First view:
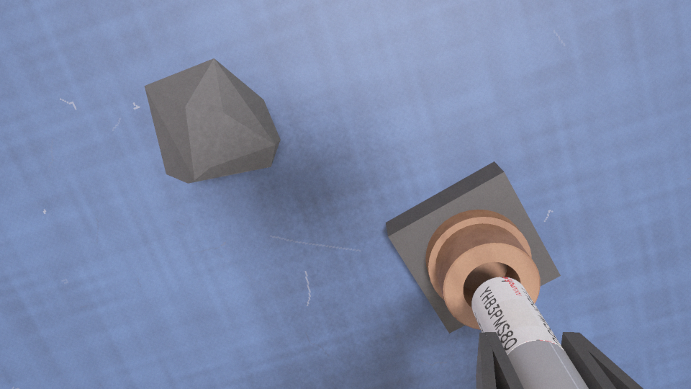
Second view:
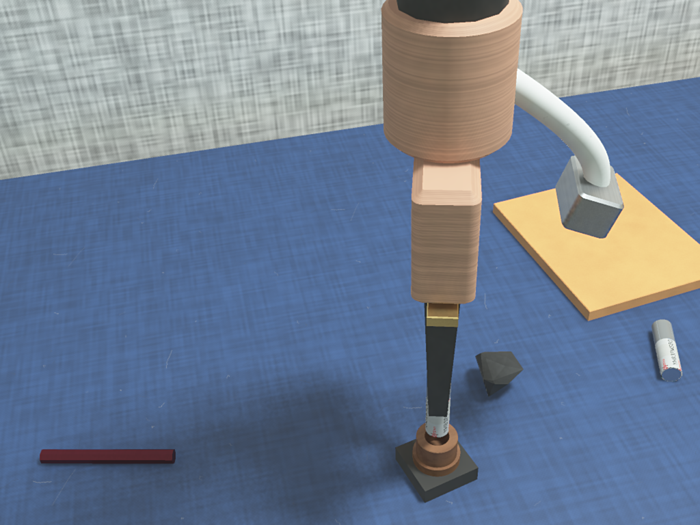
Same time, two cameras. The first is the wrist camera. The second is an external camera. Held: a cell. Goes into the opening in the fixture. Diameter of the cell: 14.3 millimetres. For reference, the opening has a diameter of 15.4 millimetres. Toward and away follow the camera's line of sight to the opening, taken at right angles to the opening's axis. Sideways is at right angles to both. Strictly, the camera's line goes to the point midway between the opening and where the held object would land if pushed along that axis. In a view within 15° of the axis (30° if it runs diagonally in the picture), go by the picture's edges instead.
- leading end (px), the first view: x=499, y=301
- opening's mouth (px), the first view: x=492, y=288
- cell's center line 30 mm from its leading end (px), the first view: x=536, y=372
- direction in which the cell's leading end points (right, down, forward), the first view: [0.00, -0.31, 0.95]
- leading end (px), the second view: x=437, y=428
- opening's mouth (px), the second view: x=437, y=435
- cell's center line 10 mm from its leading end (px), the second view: x=437, y=417
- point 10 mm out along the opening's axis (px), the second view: x=437, y=425
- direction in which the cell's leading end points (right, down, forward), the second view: [0.04, 0.78, 0.62]
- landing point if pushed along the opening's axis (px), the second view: x=436, y=436
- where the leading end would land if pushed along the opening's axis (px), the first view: x=492, y=288

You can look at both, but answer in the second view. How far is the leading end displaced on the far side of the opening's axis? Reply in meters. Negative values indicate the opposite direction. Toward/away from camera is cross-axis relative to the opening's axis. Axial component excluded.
-0.0002
